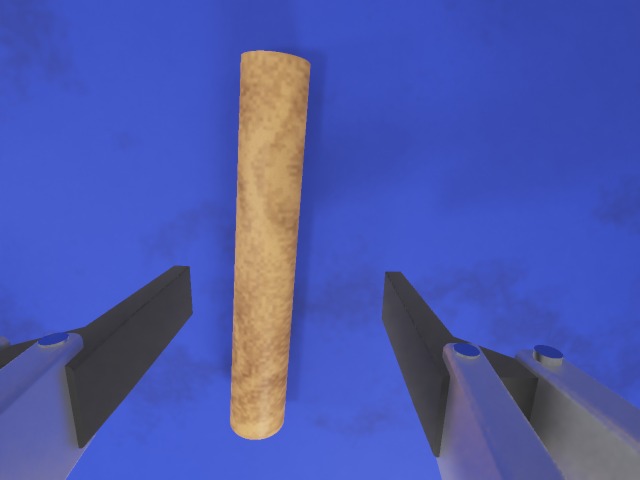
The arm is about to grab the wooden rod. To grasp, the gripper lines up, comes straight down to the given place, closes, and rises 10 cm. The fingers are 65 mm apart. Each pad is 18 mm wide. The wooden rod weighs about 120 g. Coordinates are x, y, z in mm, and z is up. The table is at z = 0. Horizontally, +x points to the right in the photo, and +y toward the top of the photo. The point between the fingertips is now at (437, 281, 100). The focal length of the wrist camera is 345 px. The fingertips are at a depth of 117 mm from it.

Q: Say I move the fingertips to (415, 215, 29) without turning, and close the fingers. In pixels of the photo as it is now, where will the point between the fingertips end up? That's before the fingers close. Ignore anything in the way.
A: (263, 349)

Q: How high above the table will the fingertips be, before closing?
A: 29 mm

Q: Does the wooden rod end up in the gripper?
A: No.

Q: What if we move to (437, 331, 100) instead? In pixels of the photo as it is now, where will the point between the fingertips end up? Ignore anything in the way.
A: (283, 140)

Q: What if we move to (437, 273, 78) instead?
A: (293, 291)

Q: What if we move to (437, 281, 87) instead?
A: (290, 279)

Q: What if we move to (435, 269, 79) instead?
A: (286, 300)
